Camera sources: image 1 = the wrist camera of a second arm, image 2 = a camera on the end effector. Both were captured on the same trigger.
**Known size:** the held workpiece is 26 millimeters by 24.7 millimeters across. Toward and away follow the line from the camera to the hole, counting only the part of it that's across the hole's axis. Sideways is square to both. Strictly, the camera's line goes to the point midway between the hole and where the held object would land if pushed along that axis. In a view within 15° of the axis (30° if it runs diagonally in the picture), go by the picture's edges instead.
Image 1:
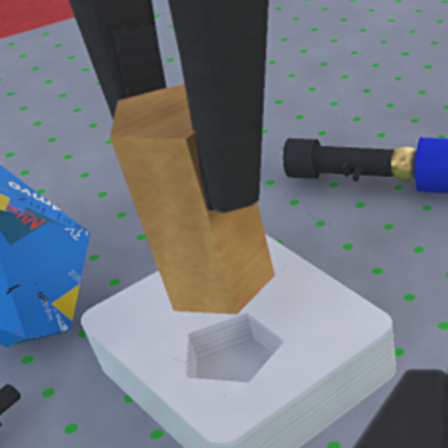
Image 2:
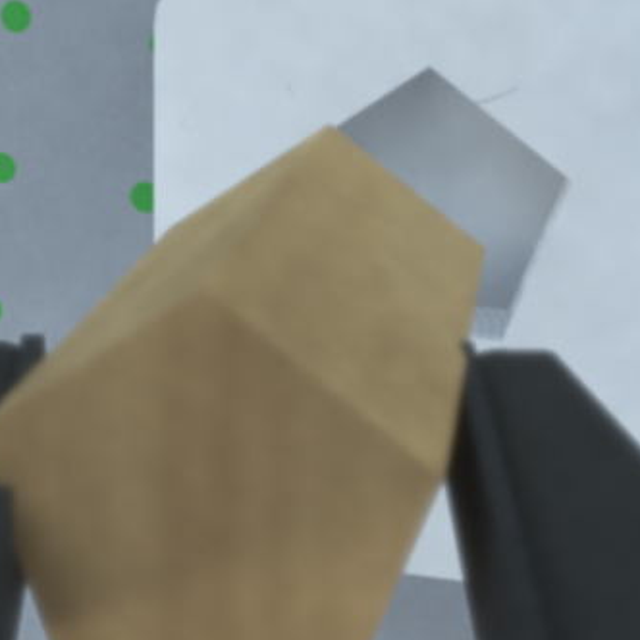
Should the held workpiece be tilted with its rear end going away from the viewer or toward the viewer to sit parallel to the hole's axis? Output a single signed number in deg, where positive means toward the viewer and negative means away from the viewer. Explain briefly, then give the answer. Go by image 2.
Leading end at x=323, y=286
30 mm back along its center line: x=255, y=418
If it were straight, that would be at x=241, y=417
The difference has a component of 6.6 px toward the viewer
At about 13.99 px/mm, that's 6.6 / 13.99 = 0.5 mm
Its rear end leans asin(0.5 / 30) = 1° that way, so its leading end points away from the viewer
Final answer: -1
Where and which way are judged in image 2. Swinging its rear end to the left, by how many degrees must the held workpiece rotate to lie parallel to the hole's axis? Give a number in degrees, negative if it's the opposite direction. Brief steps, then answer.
Leading end at x=323, y=286
30 mm back along its center line: x=255, y=418
If it were straight, that would be at x=241, y=417
The difference has a component of 13.1 px to the right
At about 15.46 px/mm, that's 13.1 / 15.46 = 0.8 mm
Its rear end leans asin(0.8 / 30) = 2° that way, so its leading end points to the left
Final answer: 2
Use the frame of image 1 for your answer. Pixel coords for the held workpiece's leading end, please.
x=220, y=283
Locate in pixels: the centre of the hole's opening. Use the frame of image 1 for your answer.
x=231, y=348
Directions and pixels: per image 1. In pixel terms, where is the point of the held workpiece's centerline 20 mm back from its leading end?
x=199, y=216
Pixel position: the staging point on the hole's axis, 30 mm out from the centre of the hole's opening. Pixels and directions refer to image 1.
x=206, y=262
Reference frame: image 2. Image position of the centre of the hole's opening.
x=420, y=217
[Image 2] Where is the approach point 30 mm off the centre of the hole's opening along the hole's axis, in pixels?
x=375, y=308
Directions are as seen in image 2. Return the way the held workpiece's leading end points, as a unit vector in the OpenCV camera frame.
[0.22, -0.30, 0.93]
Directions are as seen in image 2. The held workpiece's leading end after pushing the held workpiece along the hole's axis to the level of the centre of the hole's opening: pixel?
x=370, y=211
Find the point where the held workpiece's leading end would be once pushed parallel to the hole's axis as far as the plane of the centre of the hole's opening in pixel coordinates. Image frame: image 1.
x=241, y=357
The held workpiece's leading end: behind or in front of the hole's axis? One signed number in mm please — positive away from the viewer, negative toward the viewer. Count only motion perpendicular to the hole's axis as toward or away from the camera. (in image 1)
-4.6
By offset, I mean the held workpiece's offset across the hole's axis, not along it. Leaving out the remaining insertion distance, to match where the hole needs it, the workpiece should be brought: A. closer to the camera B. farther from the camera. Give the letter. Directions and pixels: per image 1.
B
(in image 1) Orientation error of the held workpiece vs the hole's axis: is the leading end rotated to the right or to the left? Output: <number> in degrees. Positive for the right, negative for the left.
1
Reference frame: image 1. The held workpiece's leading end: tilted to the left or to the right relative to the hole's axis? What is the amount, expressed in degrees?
1 degree right
